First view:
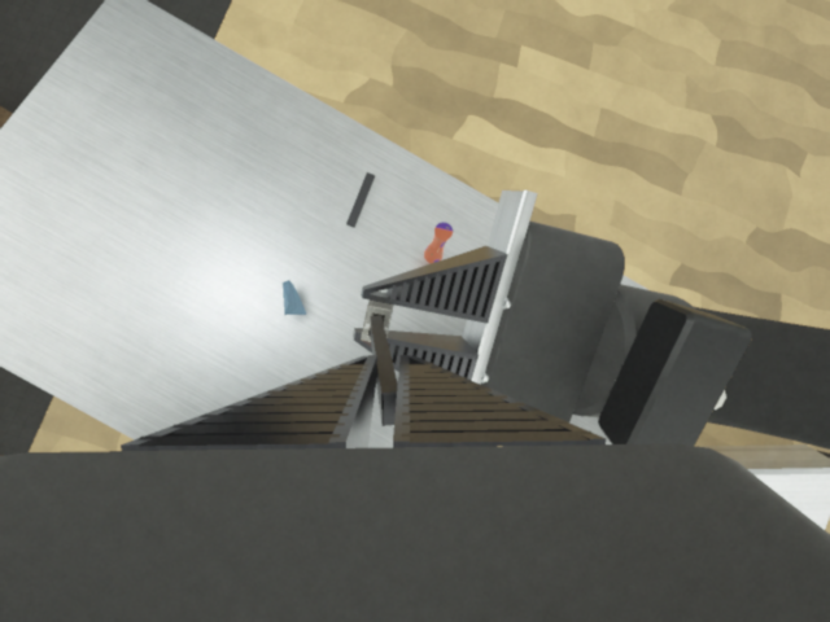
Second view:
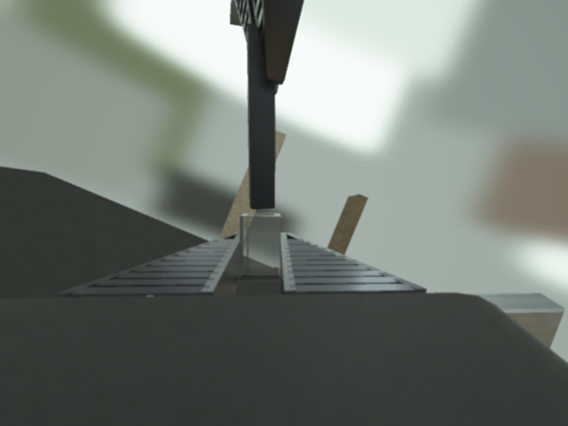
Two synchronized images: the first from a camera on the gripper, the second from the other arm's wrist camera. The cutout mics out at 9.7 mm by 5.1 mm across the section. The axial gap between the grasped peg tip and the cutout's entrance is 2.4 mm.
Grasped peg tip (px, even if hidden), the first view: [375, 326]
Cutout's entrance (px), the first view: [376, 325]
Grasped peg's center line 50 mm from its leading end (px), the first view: [387, 392]
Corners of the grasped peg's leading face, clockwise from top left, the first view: [371, 316], [380, 316], [380, 336], [371, 336]
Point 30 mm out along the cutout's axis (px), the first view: [368, 355]
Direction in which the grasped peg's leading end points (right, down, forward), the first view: [-0.18, -0.29, 0.94]
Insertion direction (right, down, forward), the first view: [-0.04, -0.26, 0.97]
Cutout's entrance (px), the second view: [261, 214]
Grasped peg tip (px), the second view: [262, 208]
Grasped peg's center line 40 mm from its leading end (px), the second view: [261, 90]
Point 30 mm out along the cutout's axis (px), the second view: [261, 131]
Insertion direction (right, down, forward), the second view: [-0.01, 1.00, 0.09]
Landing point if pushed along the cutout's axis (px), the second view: [262, 214]
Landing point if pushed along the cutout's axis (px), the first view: [376, 324]

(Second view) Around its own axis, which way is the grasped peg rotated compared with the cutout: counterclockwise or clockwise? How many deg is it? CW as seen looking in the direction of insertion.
Counterclockwise, 12°

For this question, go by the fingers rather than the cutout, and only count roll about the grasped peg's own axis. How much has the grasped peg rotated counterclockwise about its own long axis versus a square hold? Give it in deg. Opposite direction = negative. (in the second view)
0

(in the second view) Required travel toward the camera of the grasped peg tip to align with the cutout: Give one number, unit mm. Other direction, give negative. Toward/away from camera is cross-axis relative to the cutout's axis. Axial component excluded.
0

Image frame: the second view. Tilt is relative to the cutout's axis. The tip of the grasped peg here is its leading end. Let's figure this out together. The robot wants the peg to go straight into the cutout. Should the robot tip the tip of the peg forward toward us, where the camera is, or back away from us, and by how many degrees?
Forward toward us, 8 degrees.
